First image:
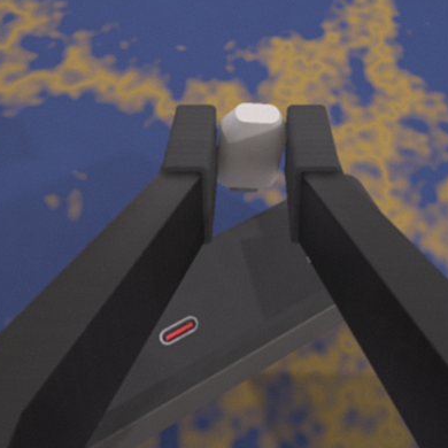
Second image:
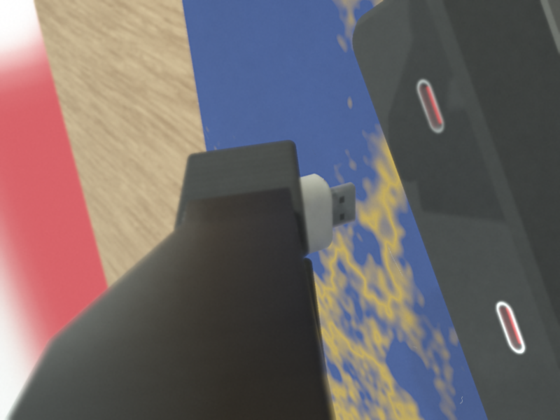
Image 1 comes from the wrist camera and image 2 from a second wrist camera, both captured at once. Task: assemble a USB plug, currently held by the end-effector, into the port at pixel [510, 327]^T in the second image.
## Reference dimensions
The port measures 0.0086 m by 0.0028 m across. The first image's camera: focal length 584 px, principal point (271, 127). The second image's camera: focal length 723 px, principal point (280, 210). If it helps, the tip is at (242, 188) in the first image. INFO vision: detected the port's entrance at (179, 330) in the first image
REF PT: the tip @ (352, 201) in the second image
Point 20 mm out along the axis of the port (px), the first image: (171, 309)
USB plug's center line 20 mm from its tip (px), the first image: (250, 147)
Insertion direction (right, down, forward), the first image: [-0.06, 0.52, 0.85]
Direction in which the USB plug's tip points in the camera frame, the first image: [-0.13, 0.55, 0.82]
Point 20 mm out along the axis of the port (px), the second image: (422, 377)
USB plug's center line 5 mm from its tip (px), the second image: (331, 208)
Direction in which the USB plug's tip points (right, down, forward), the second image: [0.87, -0.25, 0.41]
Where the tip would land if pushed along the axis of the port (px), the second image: (384, 188)
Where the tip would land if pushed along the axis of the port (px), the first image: (242, 200)
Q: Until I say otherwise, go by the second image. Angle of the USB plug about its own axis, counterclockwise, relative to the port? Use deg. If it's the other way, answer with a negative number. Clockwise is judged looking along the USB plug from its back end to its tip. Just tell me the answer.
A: -29
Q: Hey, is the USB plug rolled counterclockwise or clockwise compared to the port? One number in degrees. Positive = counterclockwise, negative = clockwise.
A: -29
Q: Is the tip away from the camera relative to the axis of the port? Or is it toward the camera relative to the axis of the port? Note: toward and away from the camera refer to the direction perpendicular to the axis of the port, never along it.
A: Away
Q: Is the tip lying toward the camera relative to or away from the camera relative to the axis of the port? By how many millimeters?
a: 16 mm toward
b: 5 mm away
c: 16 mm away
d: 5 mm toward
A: c
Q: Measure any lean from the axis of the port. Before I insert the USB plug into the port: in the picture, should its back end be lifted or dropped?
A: Dropped
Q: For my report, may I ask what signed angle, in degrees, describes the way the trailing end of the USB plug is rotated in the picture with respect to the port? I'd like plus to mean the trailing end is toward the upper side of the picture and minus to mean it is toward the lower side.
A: +5°
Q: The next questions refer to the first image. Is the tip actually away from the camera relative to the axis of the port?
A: Yes
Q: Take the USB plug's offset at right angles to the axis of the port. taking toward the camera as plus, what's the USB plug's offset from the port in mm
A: -31 mm
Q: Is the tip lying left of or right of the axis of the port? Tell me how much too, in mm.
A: 18 mm right
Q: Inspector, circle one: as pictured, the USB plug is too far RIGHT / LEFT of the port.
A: Right
